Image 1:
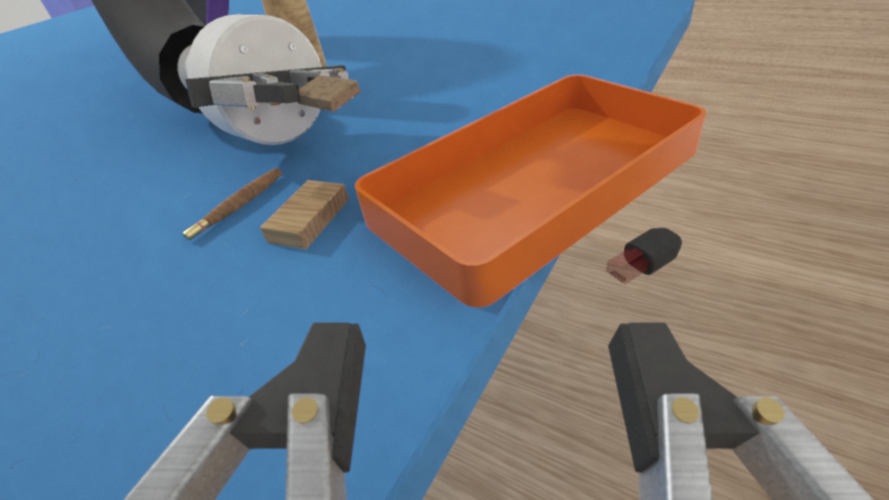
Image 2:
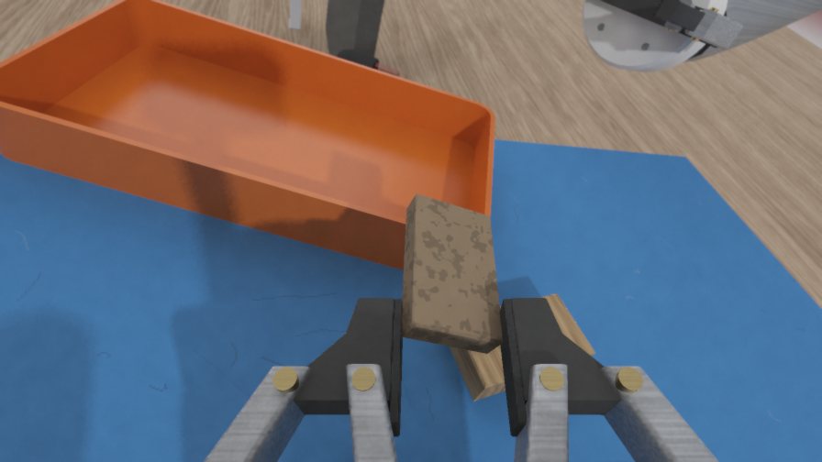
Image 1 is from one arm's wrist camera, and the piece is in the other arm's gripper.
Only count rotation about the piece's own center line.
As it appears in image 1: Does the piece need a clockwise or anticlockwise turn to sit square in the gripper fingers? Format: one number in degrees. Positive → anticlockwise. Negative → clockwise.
-24
